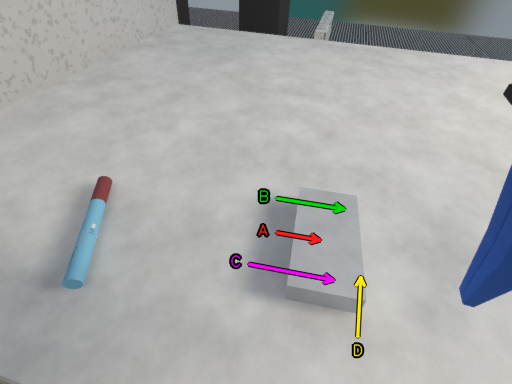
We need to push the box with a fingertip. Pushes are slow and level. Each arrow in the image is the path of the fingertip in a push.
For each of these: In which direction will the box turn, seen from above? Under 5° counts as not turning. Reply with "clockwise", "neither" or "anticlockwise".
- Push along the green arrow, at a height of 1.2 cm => clockwise
